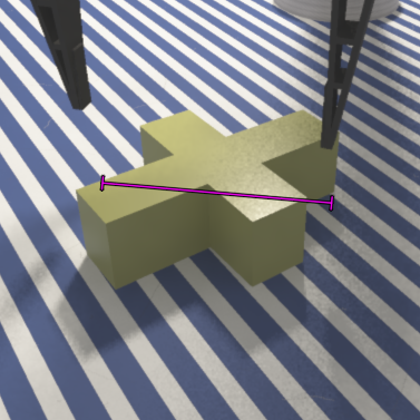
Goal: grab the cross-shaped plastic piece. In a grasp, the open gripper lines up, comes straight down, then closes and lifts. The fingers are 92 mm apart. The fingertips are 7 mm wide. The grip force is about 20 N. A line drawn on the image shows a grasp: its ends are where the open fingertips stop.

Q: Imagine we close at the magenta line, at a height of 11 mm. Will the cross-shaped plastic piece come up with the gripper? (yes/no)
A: yes
